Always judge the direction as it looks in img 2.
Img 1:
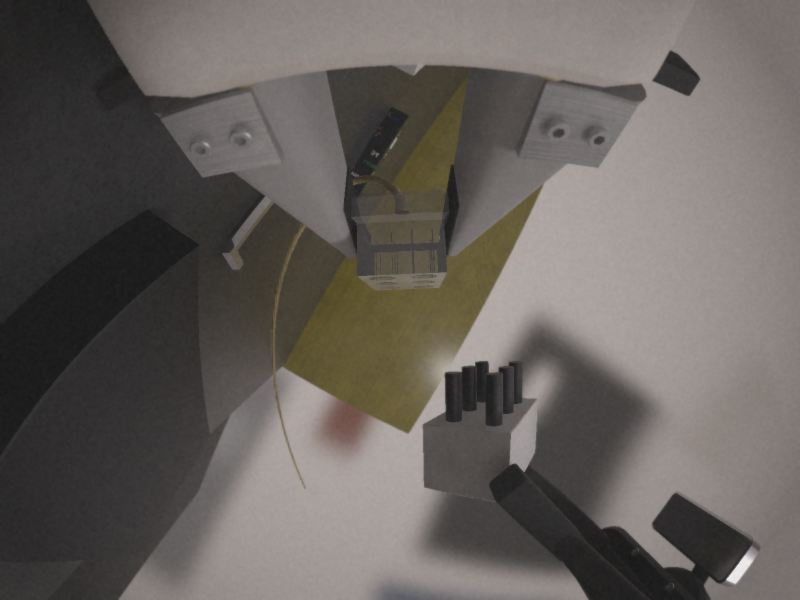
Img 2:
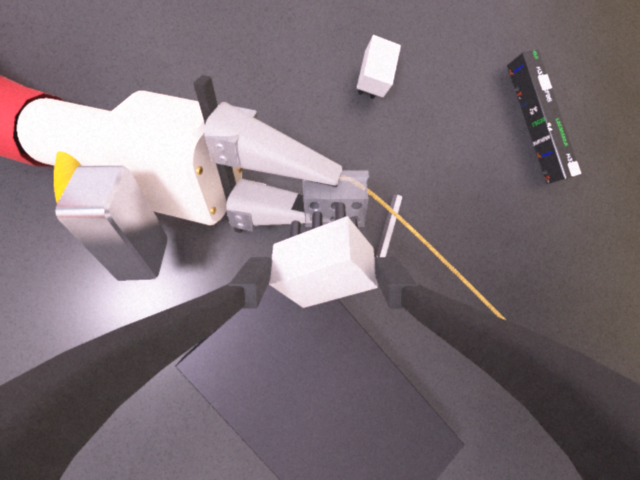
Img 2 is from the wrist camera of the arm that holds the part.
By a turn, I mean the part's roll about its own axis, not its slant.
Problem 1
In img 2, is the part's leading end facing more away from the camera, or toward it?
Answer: Away
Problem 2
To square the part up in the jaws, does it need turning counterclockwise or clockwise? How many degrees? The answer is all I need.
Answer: Clockwise, 31°
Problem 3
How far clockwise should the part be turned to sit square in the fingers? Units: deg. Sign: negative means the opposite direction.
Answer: 31
